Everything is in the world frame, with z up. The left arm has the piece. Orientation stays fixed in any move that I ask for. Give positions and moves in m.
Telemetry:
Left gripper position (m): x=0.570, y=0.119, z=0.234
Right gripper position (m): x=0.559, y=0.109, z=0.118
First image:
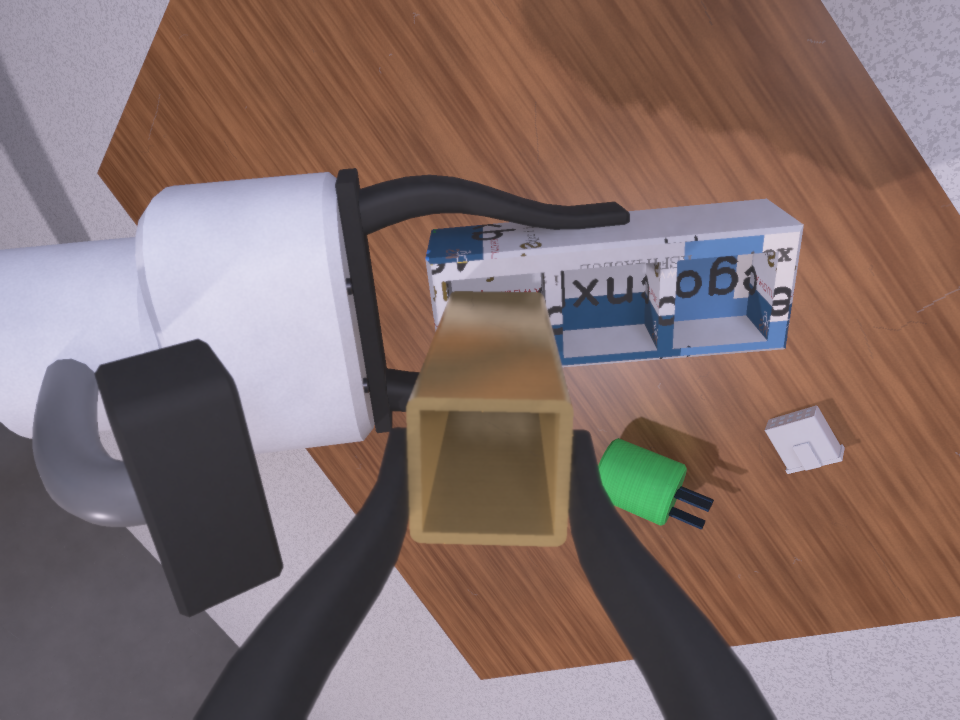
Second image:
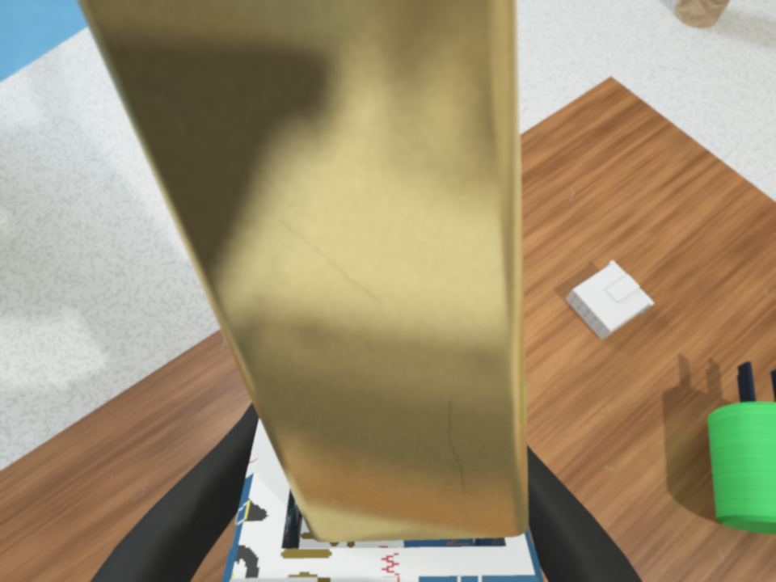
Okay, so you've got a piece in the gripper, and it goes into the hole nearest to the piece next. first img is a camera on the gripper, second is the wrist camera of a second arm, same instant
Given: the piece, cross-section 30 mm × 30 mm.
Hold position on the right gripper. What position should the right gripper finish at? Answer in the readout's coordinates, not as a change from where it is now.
x=0.559, y=0.109, z=0.118
